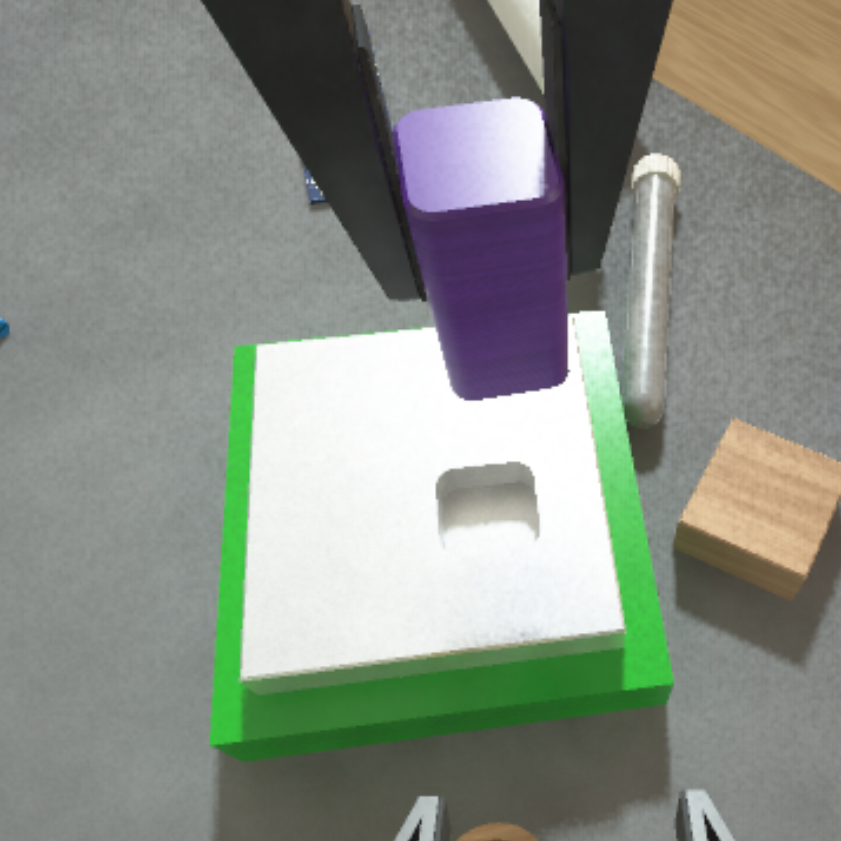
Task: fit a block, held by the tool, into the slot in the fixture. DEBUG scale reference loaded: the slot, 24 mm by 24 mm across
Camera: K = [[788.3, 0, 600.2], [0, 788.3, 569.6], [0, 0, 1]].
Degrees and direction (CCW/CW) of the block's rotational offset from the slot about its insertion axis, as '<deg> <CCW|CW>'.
4 CCW
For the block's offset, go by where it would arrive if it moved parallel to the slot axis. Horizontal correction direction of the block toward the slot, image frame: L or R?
L
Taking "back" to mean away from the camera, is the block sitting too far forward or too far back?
too far back
